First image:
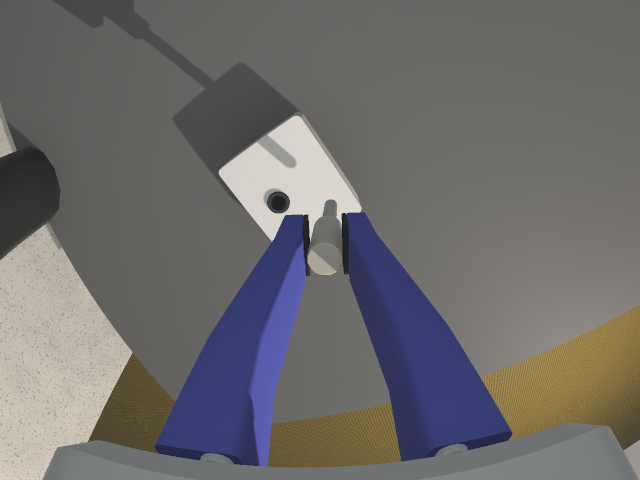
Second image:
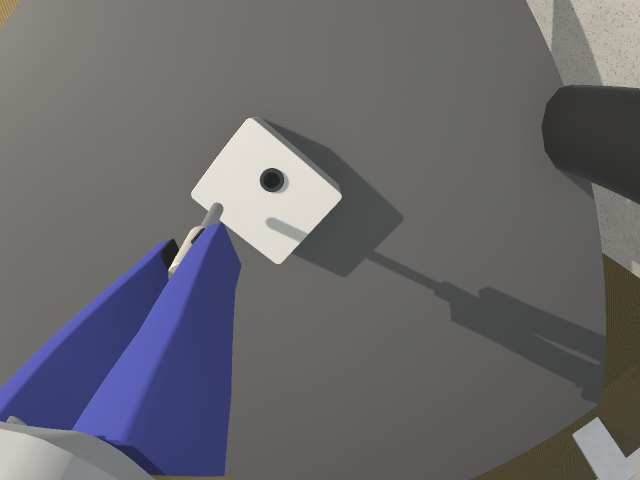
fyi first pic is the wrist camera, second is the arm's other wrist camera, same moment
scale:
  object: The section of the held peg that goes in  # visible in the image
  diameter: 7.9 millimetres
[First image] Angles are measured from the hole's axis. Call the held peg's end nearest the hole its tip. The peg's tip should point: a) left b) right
a

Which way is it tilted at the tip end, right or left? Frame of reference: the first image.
right

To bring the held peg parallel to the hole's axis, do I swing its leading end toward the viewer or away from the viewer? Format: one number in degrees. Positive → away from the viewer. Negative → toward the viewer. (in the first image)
-4

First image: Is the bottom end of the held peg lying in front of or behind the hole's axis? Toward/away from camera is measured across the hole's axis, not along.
in front

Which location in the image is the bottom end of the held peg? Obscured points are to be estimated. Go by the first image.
(330, 204)

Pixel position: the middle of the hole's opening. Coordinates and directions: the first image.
(278, 203)

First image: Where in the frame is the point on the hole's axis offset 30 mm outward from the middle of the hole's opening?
(272, 221)

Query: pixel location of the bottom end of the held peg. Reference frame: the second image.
(217, 208)

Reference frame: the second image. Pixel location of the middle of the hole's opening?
(271, 180)

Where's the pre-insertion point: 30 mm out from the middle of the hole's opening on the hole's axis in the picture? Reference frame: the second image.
(264, 192)

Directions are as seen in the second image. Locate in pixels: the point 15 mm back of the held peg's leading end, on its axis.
(212, 217)

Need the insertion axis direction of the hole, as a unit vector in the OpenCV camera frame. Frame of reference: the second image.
[-0.04, -0.38, 0.93]

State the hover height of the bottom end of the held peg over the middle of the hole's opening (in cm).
1.4 cm

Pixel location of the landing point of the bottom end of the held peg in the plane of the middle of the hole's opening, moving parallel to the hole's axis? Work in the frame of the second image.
(223, 201)

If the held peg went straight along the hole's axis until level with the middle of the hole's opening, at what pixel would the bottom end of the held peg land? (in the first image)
(330, 197)

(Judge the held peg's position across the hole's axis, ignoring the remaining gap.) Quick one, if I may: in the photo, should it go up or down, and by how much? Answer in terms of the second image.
Up, 13 mm

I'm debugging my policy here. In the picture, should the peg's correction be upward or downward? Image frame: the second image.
Upward
